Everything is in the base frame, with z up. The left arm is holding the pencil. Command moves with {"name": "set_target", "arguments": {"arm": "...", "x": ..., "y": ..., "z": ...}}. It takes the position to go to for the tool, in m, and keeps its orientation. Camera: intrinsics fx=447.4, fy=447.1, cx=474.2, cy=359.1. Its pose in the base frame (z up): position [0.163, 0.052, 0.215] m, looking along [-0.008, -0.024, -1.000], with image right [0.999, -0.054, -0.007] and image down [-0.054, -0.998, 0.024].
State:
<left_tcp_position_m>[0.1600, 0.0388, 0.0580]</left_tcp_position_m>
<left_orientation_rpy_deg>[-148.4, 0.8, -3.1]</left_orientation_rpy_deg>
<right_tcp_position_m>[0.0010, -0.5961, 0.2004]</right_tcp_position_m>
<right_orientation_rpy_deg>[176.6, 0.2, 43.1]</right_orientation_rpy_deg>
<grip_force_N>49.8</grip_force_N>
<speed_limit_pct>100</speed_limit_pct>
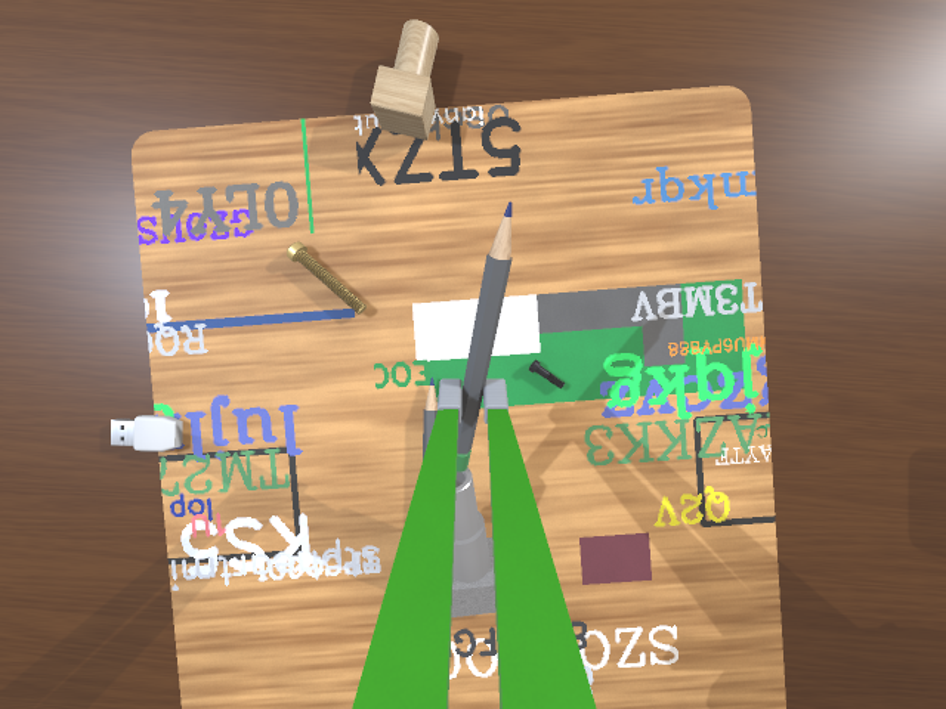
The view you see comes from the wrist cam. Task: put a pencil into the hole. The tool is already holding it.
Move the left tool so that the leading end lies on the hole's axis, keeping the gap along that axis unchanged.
{"name": "set_target", "arguments": {"arm": "left", "x": 0.1575, "y": 0.0379, "z": 0.0592}}
